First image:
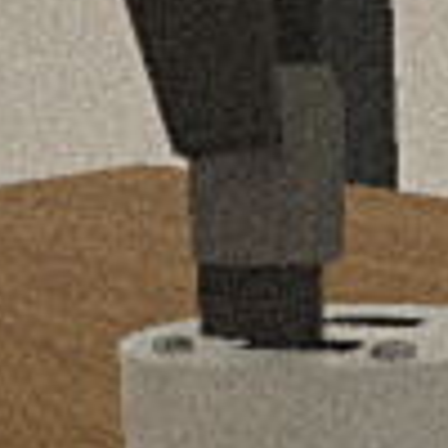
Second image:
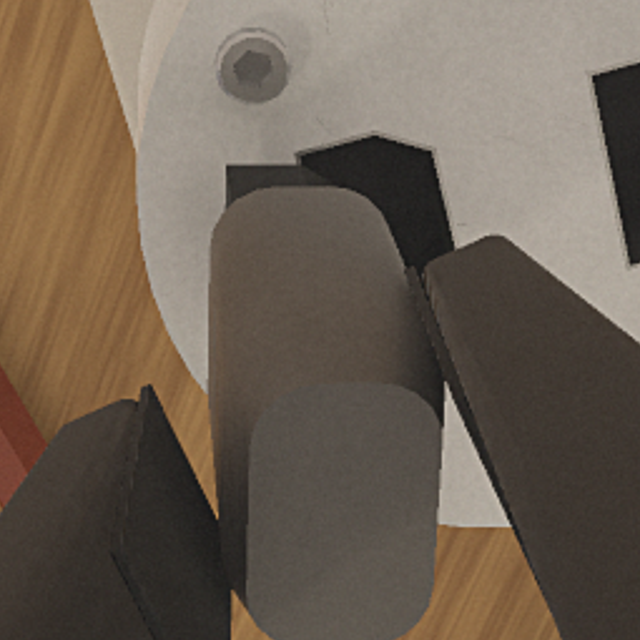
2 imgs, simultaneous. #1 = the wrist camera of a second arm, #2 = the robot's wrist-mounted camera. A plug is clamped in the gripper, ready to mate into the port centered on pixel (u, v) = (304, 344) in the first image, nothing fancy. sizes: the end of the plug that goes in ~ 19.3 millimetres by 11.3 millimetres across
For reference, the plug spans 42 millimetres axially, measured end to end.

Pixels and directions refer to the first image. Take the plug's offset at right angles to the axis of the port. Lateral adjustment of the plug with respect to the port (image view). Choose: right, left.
Right
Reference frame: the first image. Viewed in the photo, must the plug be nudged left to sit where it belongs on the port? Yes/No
No
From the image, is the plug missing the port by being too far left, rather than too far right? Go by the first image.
Yes
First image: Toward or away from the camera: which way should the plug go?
Away from the camera
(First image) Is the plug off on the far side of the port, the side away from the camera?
No
